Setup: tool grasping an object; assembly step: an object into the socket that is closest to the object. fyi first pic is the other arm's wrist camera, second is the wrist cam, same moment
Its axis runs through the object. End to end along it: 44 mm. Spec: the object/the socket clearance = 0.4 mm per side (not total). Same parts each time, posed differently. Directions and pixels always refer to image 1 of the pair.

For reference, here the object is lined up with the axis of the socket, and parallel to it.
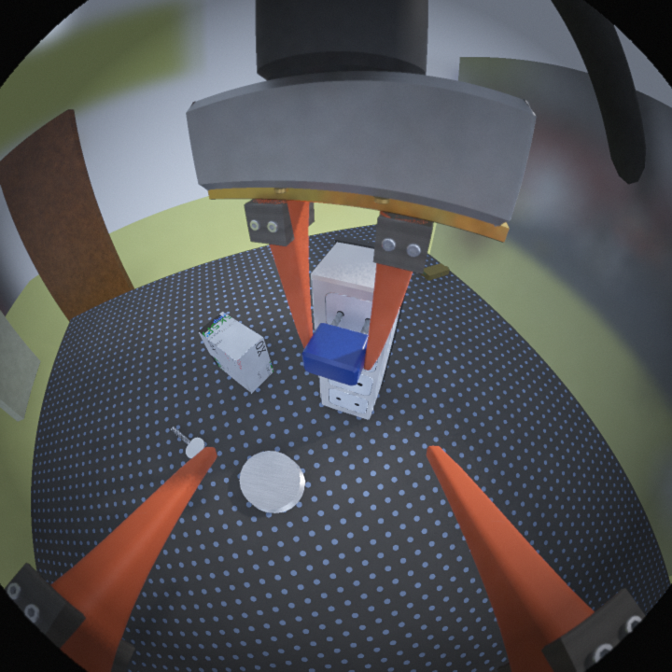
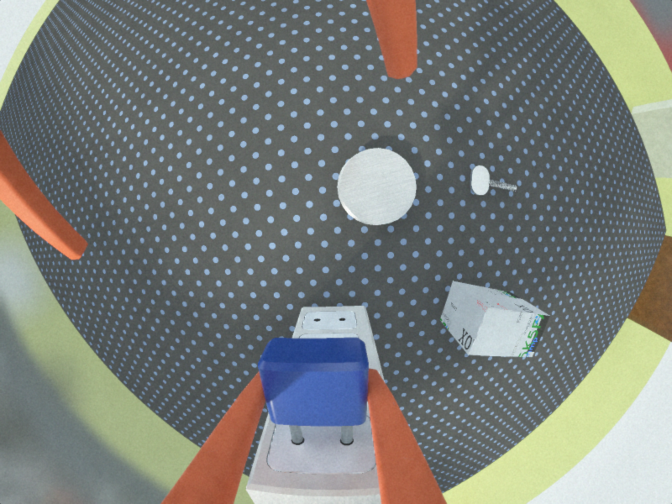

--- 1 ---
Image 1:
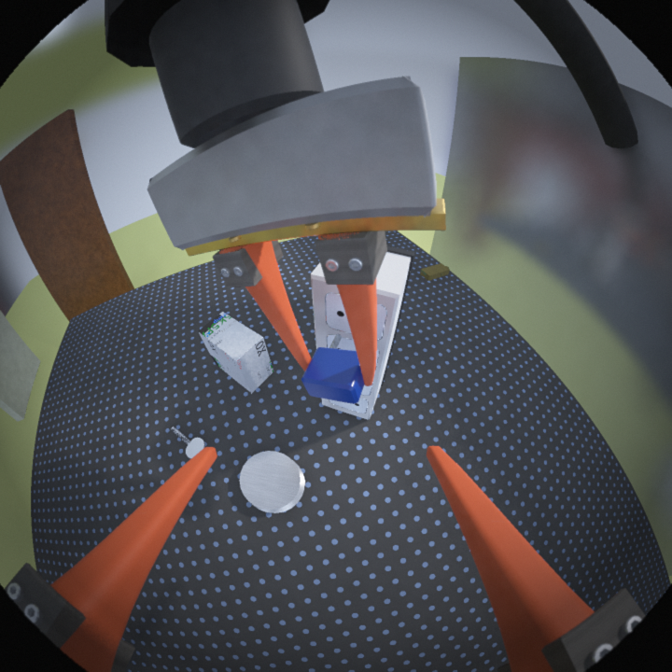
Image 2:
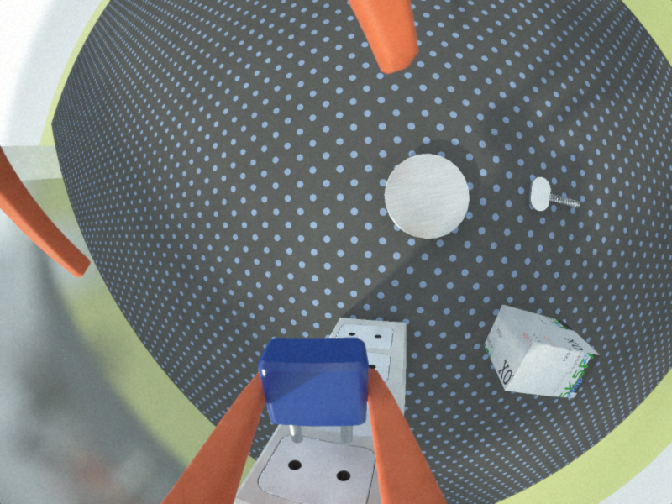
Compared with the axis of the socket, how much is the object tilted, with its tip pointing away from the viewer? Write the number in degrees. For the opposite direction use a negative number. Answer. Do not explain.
0

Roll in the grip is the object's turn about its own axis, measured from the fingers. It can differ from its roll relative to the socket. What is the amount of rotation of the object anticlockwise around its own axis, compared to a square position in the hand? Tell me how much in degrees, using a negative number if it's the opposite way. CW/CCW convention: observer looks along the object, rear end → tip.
0

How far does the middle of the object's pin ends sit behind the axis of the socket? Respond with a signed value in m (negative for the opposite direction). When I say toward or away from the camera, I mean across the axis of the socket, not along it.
0.0100

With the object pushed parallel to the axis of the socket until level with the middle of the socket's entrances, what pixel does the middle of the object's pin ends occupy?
[355, 329]

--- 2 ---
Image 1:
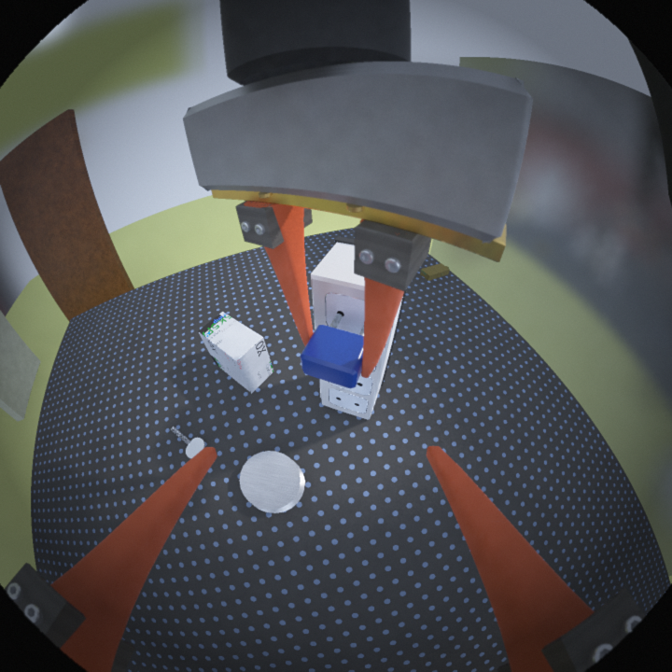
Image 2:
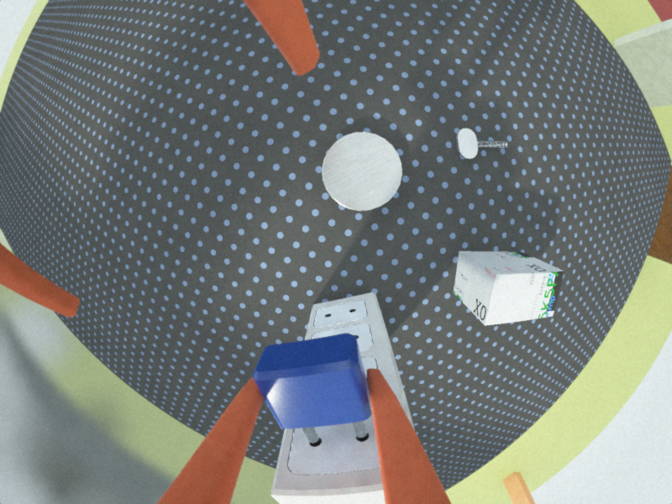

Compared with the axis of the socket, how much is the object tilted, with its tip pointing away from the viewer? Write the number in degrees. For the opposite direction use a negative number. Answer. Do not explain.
0

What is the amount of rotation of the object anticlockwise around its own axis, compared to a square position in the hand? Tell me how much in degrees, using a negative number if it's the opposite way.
-1

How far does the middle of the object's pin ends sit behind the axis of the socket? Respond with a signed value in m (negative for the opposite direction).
-0.0003

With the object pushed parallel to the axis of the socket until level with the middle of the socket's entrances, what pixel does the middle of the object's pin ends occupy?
[354, 317]

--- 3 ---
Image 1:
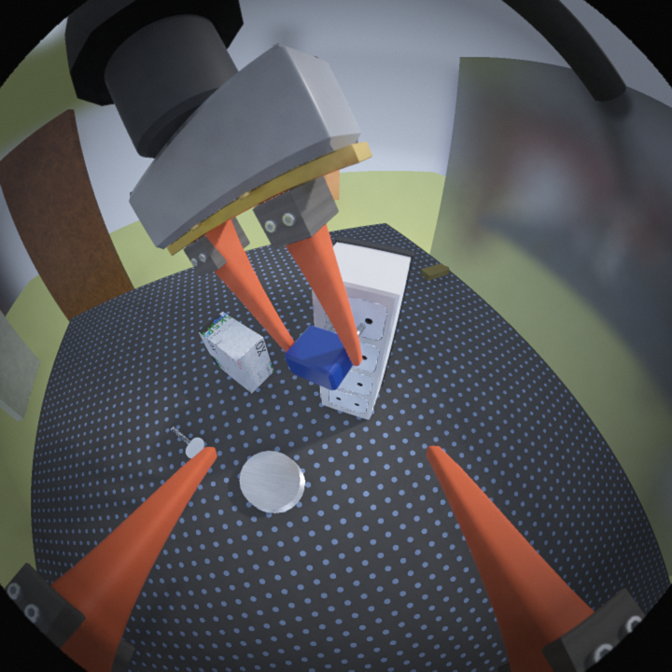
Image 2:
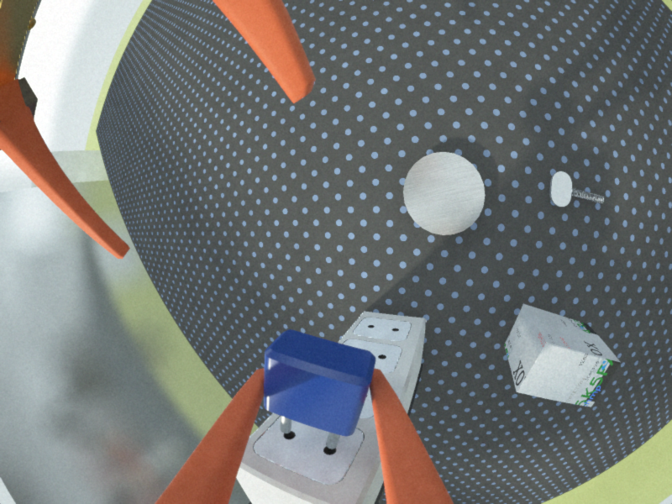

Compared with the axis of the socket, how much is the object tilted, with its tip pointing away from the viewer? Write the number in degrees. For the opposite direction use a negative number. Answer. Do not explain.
-6

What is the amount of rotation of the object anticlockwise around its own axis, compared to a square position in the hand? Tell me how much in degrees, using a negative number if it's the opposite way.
-14

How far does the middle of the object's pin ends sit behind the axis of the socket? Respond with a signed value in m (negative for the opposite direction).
-0.0015

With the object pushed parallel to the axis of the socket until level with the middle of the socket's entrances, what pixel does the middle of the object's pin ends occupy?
[352, 314]

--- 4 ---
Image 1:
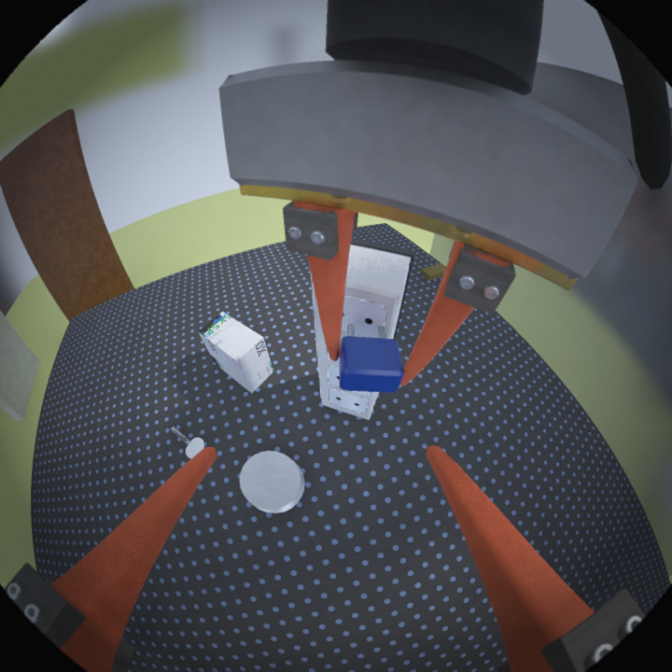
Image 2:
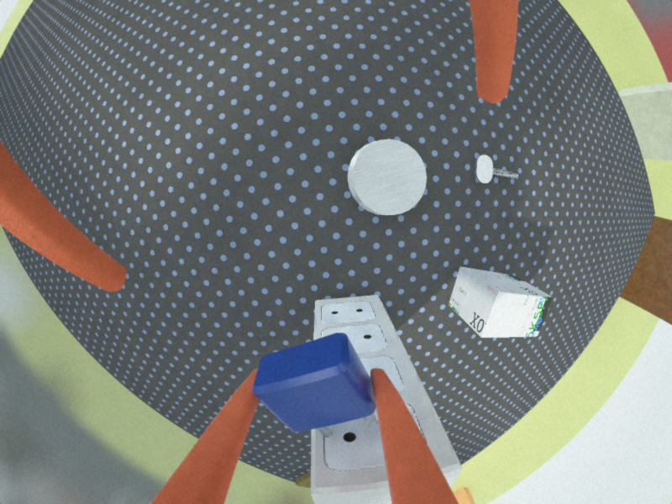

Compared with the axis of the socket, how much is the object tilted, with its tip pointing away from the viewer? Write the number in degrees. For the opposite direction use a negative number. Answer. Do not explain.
10

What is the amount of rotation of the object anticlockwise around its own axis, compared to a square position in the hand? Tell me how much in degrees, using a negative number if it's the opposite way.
1

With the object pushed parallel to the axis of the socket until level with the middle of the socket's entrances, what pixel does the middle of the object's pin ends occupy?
[367, 322]

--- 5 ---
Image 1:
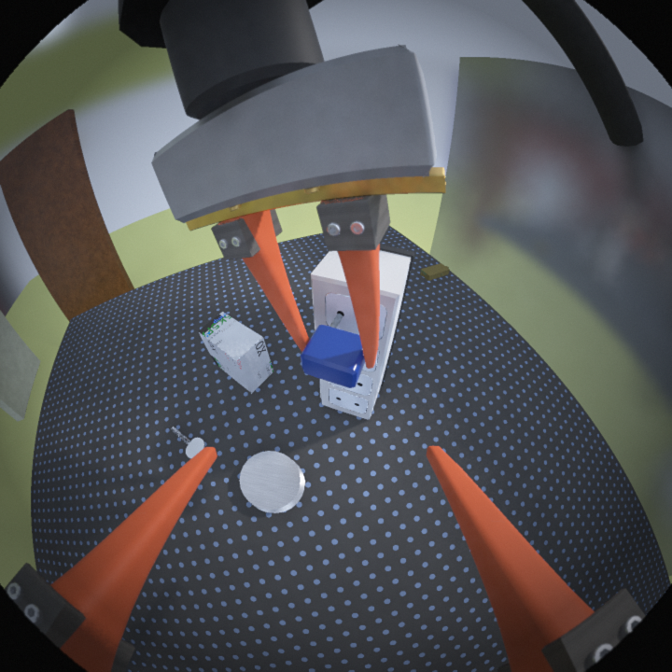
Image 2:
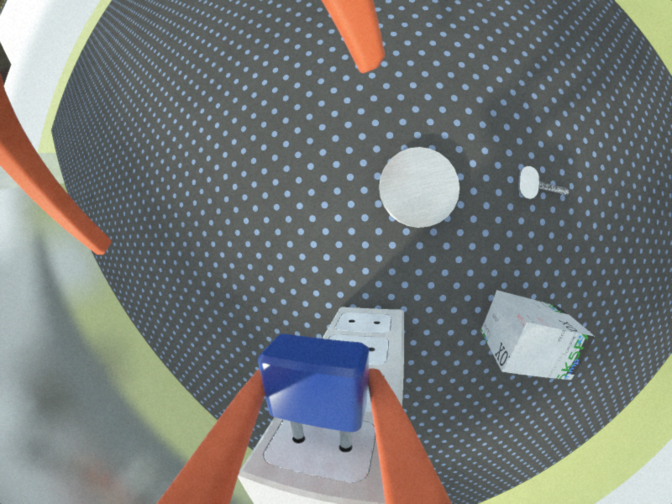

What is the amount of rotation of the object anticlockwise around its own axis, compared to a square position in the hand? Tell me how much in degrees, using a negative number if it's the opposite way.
-13

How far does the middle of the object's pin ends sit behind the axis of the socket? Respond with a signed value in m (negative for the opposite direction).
0.0004

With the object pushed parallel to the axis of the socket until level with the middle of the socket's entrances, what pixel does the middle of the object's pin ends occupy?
[354, 317]
